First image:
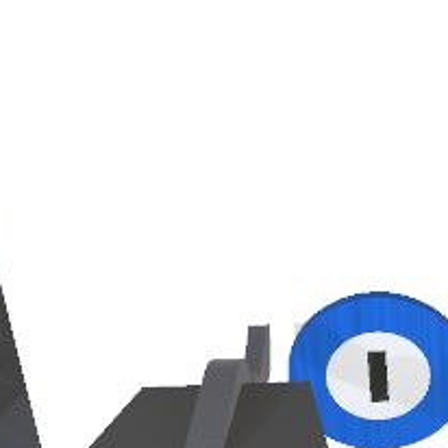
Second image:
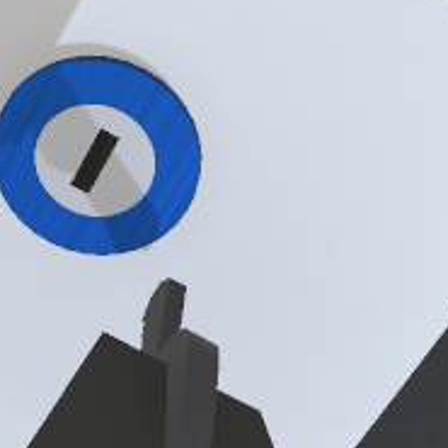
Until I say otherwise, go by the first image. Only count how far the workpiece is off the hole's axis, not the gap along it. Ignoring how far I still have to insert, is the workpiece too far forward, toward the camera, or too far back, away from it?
It's too far forward.
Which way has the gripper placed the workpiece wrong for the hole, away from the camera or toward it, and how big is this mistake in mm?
Toward the camera, 7.1 mm.
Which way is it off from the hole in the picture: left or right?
Left
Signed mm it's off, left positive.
15.6 mm
